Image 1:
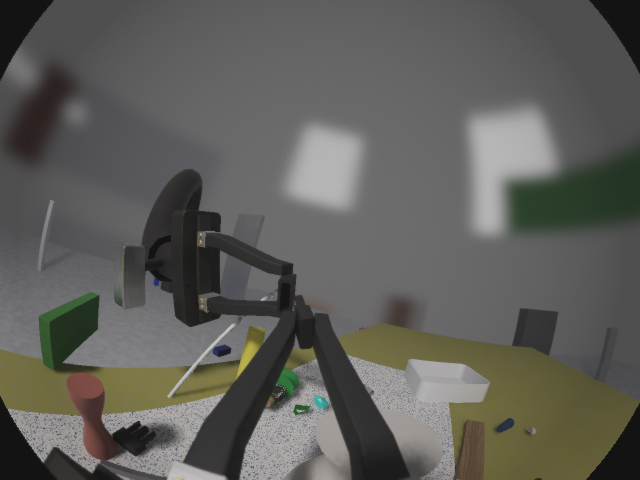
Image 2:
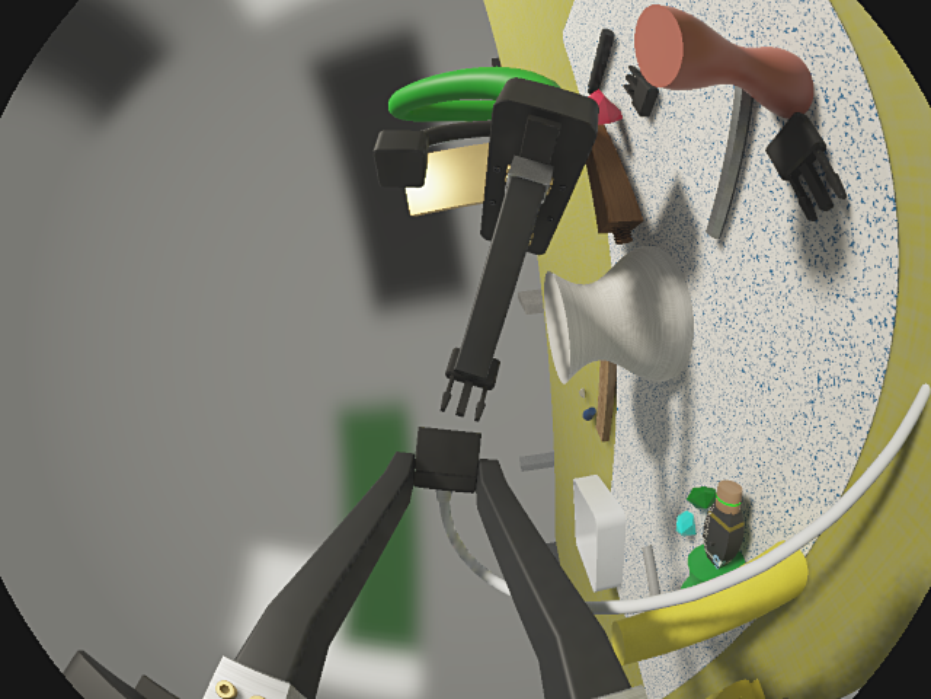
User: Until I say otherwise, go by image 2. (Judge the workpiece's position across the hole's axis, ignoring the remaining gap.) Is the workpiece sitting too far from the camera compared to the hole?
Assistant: Yes
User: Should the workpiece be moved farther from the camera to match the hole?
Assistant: No
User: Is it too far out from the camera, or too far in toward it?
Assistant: Too far out from the camera, 11 mm.
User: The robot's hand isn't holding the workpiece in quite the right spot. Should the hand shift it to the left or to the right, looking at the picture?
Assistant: It should shift it to the left.
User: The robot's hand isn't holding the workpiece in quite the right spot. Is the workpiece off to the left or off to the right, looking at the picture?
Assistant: It's off to the right.
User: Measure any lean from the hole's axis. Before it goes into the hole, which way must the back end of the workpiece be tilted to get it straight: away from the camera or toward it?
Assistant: The back end must be tilted 15° toward the camera.
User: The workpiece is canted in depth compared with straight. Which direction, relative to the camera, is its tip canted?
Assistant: Toward the camera
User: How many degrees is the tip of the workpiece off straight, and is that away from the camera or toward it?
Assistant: 15°, toward the camera
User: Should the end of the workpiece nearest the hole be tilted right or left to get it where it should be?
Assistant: right
